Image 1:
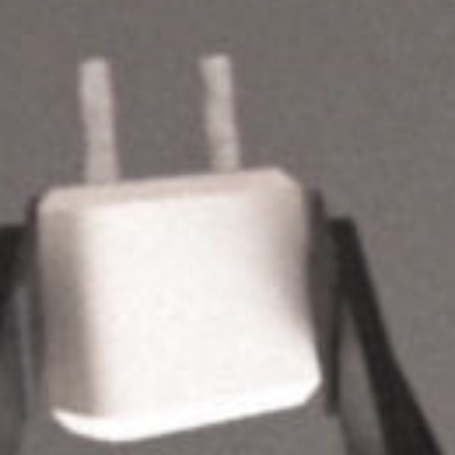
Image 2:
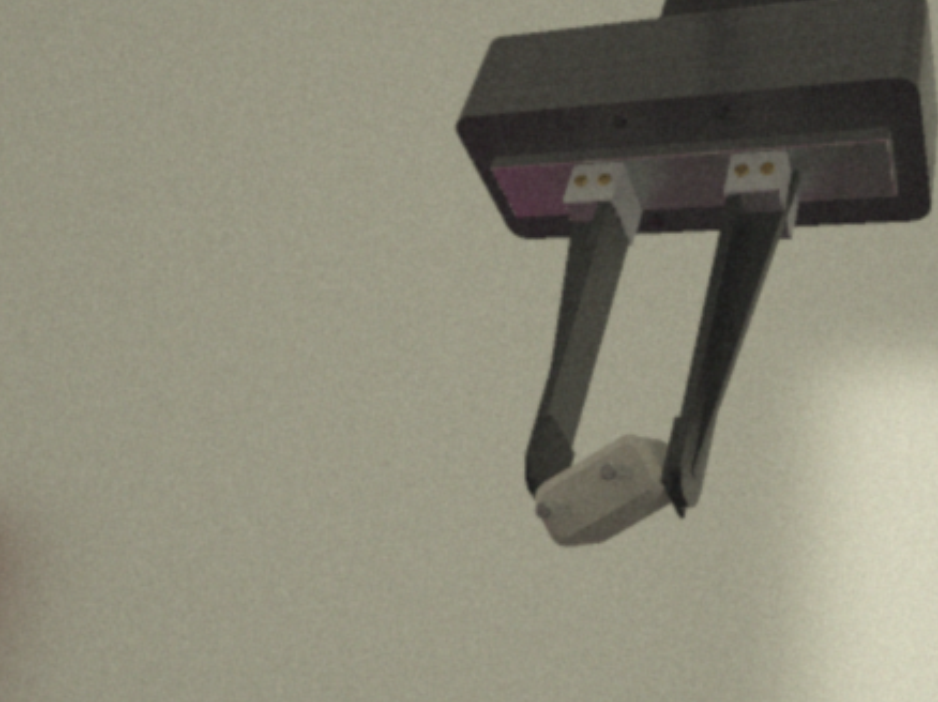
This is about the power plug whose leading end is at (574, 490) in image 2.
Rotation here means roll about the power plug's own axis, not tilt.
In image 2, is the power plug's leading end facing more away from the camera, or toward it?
Toward

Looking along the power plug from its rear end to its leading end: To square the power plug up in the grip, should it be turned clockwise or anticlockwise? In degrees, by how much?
Anticlockwise, 31°
